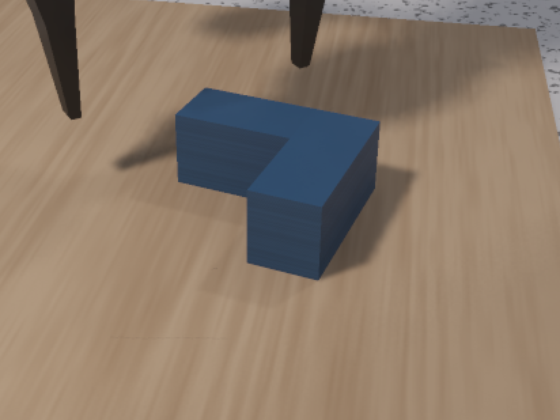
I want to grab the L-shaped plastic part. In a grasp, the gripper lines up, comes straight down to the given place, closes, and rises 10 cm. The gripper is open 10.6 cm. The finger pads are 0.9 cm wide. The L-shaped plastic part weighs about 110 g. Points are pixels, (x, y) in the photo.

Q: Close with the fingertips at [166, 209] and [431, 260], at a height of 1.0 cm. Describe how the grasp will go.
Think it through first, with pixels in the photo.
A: Way in: clear.
The fingers overlap it by 2.3 cm from their tips.
Width at the pads: 2.9 cm
Once gripped, the pads press on it head-on.
Weight: about 110 g
Center of mass: [285, 170], 3.7 cm horizontally from the middle of where it's gripped
The pads can hold that.
Answer: It's held firmly, and lifts cleanly.
